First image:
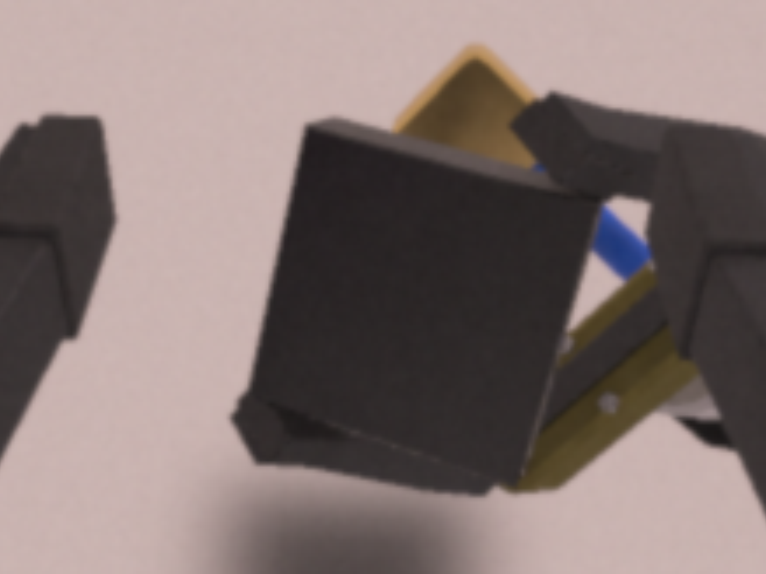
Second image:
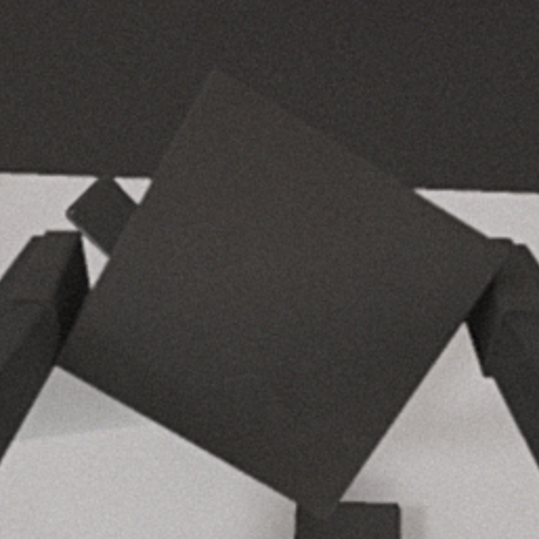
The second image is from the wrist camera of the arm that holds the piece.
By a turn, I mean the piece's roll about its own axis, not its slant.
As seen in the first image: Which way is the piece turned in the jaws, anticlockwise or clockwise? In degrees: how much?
30.0° anticlockwise

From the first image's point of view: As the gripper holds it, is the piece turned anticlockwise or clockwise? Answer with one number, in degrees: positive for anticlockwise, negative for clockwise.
30.0

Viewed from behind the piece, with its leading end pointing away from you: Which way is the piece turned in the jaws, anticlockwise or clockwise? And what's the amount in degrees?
30.0° clockwise
